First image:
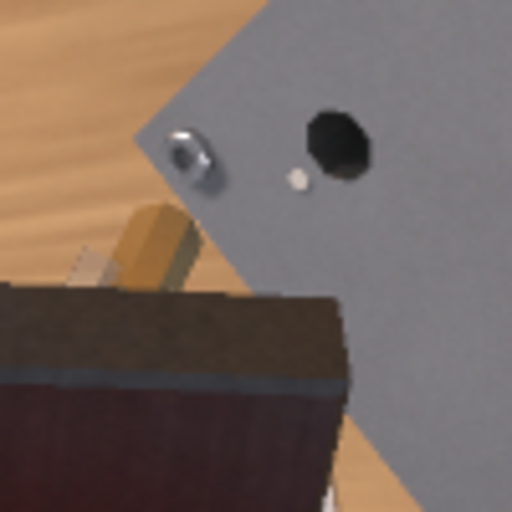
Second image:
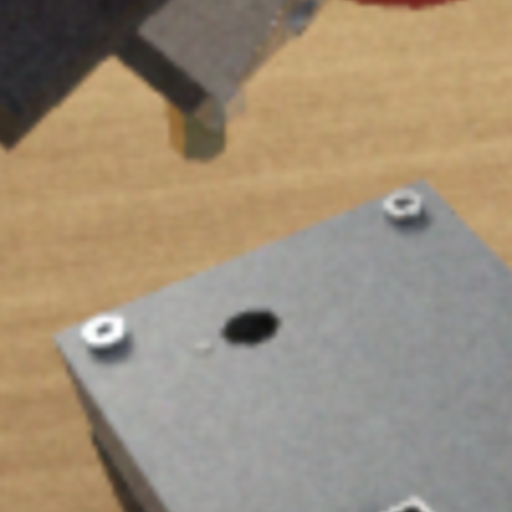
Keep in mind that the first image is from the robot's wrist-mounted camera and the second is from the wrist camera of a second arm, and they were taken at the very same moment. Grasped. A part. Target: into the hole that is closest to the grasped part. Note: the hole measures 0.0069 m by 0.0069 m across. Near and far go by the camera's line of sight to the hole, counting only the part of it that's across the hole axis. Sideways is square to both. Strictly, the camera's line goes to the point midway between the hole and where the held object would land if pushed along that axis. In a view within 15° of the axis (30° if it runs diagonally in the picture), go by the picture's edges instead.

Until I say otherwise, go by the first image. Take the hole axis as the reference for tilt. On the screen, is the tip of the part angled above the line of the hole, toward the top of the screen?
Yes
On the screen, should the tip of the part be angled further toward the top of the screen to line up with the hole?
No
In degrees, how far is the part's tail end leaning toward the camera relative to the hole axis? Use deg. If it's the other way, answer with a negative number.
8
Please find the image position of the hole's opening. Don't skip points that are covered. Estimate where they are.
(338, 145)
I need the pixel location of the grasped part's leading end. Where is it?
(167, 231)
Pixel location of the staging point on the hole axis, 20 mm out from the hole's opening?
(219, 229)
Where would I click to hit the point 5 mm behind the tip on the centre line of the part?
(149, 267)
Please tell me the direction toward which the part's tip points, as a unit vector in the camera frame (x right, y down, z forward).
[0.27, -0.52, 0.81]
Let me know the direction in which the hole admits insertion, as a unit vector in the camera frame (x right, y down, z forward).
[0.57, -0.33, 0.75]
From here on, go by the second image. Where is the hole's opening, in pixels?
(251, 327)
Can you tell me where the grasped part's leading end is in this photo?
(198, 143)
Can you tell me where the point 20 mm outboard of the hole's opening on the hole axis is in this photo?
(211, 200)
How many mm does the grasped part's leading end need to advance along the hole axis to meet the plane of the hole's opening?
26.4 mm
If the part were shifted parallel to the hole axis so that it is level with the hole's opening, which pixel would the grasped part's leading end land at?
(251, 314)
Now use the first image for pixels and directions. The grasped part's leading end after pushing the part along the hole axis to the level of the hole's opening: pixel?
(330, 120)
